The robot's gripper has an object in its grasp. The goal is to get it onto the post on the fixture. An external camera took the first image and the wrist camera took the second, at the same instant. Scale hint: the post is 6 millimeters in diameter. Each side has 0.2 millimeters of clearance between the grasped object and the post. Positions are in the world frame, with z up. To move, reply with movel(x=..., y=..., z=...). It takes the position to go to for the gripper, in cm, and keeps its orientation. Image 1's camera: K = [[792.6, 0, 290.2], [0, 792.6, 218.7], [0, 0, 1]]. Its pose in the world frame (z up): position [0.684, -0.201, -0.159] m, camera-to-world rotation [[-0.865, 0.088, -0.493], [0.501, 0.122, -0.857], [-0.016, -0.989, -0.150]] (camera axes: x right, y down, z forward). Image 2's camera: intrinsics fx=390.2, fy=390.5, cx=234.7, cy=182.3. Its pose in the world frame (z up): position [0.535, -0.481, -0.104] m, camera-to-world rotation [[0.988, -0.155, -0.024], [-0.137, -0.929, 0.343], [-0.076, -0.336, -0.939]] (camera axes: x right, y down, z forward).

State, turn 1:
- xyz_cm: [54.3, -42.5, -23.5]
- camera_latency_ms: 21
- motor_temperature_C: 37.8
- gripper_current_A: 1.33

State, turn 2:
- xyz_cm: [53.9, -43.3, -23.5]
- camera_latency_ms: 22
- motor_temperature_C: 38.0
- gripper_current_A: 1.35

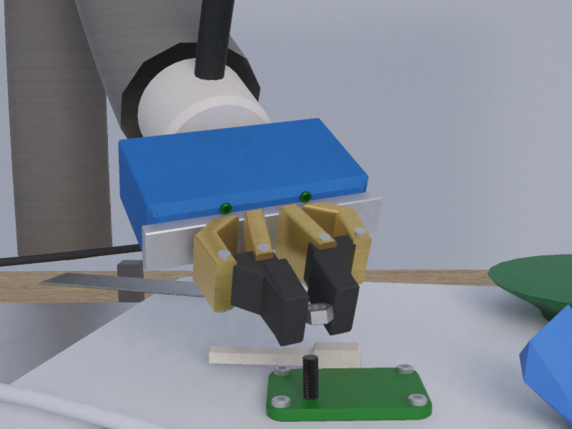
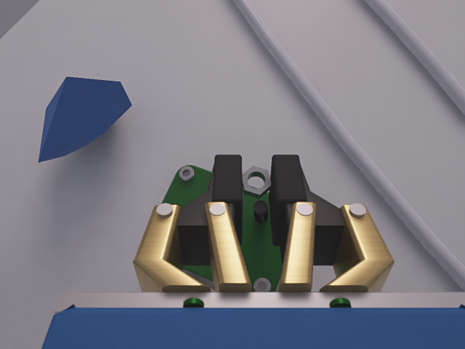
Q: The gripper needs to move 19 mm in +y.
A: movel(x=53.9, y=-41.4, z=-23.5)
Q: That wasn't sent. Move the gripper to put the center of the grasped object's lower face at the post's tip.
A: movel(x=54.0, y=-43.7, z=-24.9)
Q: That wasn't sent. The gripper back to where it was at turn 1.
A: movel(x=54.3, y=-42.5, z=-23.5)
